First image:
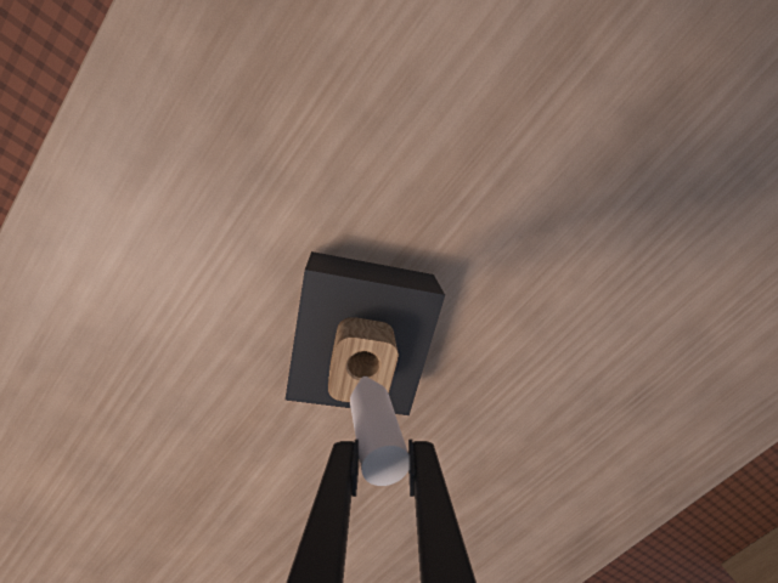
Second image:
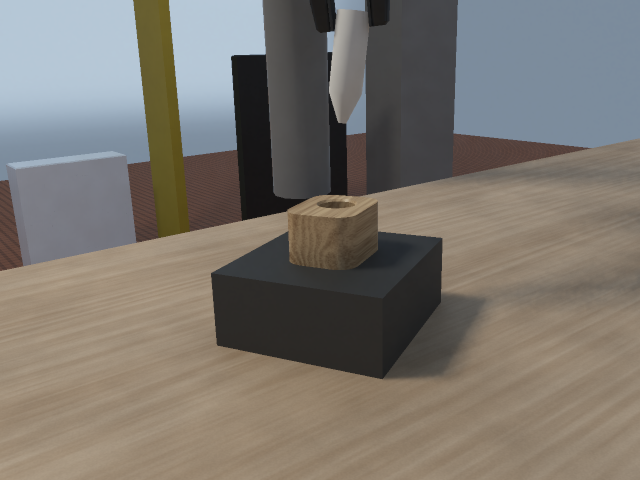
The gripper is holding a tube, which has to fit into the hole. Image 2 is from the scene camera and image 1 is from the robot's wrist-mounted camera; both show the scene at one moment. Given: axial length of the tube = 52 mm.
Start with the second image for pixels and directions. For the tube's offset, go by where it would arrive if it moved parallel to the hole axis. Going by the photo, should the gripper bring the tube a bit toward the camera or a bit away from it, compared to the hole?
A bit toward the camera, 16.2 mm.
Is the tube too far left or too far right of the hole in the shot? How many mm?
Right, 3.3 mm
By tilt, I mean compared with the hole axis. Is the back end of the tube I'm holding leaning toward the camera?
No.
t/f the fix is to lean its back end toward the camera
true
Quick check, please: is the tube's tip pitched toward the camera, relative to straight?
Yes
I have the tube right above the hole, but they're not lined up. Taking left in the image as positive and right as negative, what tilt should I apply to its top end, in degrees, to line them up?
7°
